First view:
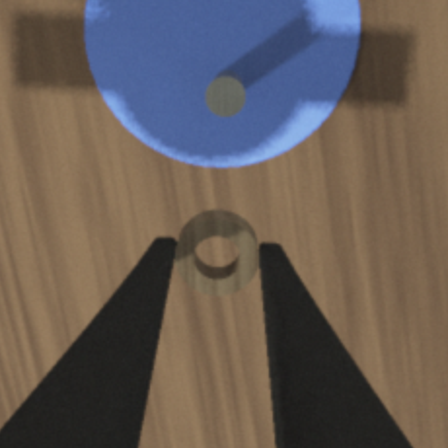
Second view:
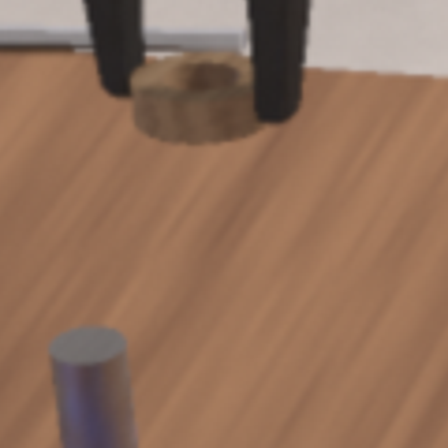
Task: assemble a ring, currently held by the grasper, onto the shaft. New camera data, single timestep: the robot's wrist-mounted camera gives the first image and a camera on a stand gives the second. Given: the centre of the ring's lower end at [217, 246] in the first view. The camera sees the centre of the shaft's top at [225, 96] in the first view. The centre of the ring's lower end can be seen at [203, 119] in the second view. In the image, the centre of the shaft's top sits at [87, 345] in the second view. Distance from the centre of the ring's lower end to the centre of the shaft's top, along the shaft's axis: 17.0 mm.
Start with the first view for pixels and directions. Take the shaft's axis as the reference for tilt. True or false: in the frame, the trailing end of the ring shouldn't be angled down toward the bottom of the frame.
True
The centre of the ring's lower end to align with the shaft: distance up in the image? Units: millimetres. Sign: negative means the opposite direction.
33.9
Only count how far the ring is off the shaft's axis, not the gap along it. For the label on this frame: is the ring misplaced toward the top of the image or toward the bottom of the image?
Bottom
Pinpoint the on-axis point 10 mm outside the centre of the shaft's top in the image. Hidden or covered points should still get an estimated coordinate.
[224, 100]
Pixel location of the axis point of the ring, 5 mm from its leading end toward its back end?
[217, 256]
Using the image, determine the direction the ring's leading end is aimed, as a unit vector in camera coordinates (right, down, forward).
[0.03, -0.29, 0.96]
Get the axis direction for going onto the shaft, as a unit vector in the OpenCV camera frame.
[0.03, -0.20, 0.98]
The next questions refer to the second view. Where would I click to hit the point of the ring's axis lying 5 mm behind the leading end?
[201, 84]
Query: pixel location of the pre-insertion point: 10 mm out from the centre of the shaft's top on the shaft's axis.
[79, 278]
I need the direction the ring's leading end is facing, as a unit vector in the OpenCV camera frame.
[0.04, 0.87, 0.50]
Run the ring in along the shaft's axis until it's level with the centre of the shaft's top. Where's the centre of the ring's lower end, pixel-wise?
[215, 231]
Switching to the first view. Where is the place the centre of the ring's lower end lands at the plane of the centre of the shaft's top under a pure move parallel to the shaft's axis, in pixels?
[219, 224]
